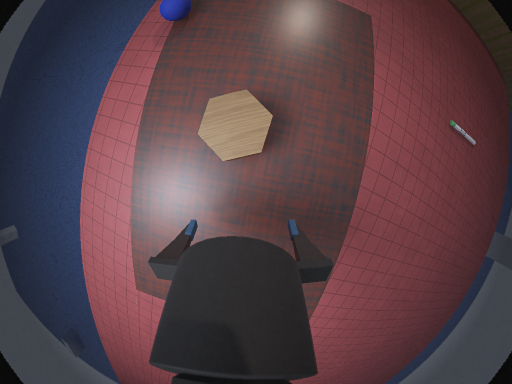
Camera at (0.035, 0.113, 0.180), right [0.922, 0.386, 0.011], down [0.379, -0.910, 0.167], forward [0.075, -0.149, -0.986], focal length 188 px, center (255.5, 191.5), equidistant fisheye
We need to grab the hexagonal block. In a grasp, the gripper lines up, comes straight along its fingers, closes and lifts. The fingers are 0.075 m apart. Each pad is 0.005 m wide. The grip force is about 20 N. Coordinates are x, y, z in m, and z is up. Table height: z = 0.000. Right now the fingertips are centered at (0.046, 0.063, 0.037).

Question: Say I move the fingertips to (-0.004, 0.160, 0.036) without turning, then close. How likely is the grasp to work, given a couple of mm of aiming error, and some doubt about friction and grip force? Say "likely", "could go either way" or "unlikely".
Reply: unlikely
